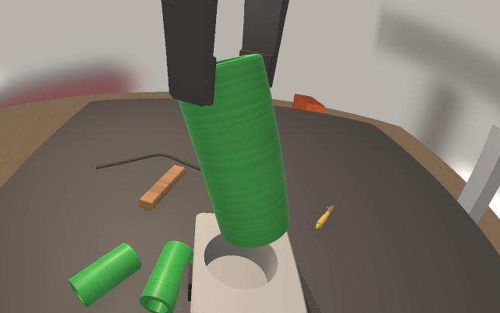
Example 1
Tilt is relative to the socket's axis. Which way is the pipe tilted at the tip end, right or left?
Right
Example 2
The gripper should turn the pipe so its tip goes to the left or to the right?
So the tip goes to the left.
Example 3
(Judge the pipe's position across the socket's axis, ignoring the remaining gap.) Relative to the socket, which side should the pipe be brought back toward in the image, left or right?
Left
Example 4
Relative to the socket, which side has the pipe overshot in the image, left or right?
Right
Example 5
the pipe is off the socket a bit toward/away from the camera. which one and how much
away, 5.9 mm
